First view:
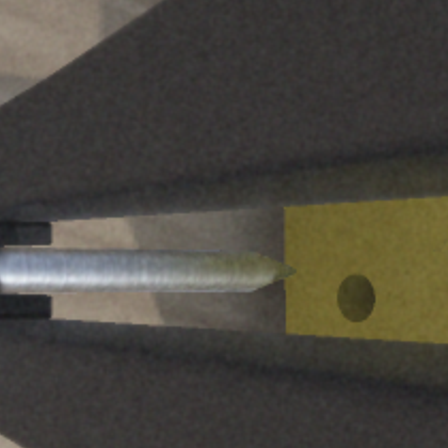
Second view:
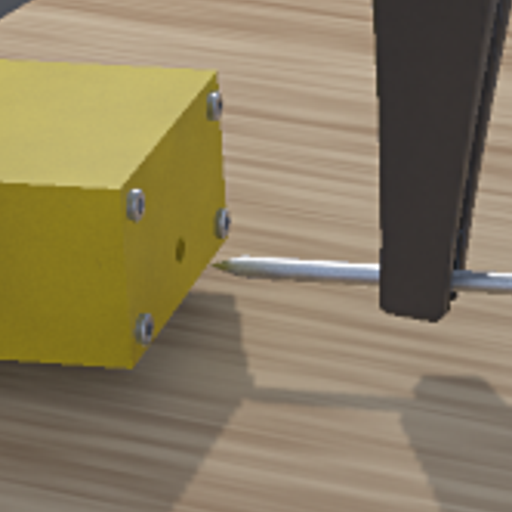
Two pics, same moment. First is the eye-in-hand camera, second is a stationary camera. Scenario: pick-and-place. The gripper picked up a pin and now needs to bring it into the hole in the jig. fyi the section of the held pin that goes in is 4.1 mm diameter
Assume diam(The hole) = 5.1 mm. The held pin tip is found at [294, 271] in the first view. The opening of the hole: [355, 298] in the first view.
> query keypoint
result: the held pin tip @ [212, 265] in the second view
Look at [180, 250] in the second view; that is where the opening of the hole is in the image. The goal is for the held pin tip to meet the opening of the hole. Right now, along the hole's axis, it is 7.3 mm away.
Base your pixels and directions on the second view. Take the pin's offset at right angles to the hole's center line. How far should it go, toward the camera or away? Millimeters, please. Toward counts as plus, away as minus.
-1.9 mm
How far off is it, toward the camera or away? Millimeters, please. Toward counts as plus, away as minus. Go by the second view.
+1.9 mm
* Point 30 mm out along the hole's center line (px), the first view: [127, 300]
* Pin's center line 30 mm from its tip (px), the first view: [53, 270]
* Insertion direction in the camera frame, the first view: [0.87, 0.00, 0.49]
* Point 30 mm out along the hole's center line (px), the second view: [328, 259]
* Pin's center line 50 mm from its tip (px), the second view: [462, 281]
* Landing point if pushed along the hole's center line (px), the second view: [176, 263]
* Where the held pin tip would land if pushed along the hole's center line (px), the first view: [345, 271]
